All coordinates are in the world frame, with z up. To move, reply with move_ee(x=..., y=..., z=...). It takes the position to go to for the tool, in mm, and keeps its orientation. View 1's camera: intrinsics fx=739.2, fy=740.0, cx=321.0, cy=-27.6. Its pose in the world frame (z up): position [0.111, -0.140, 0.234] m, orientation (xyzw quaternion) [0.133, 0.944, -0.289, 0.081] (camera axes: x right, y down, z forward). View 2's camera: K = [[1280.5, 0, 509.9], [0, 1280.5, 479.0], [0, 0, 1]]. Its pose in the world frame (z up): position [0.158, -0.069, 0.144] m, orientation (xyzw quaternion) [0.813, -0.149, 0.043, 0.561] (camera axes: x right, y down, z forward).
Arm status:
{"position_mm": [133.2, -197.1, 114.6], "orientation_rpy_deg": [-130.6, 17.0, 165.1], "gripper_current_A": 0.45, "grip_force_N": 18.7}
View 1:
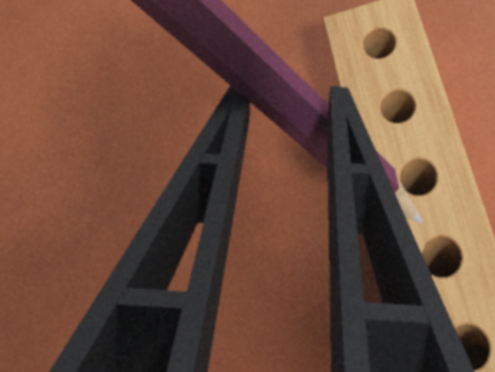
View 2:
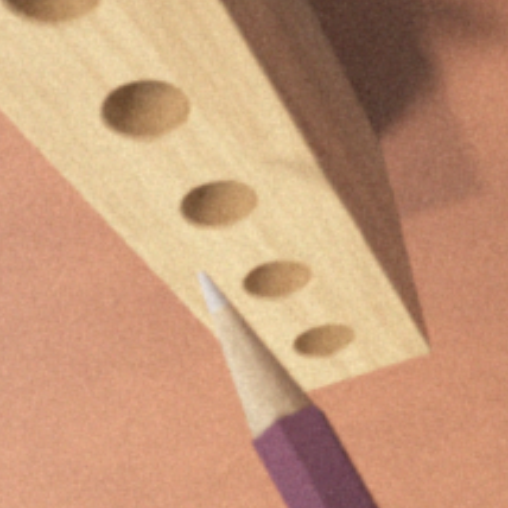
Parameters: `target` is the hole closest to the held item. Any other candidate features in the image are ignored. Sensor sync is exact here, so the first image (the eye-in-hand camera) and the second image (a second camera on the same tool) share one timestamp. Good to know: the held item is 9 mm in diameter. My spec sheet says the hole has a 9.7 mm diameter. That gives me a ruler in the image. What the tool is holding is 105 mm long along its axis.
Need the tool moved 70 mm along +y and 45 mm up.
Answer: move_ee(x=133.2, y=-127.1, z=159.6)

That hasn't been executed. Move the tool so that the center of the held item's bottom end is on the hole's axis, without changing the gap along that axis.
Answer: move_ee(x=131.6, y=-193.2, z=114.6)
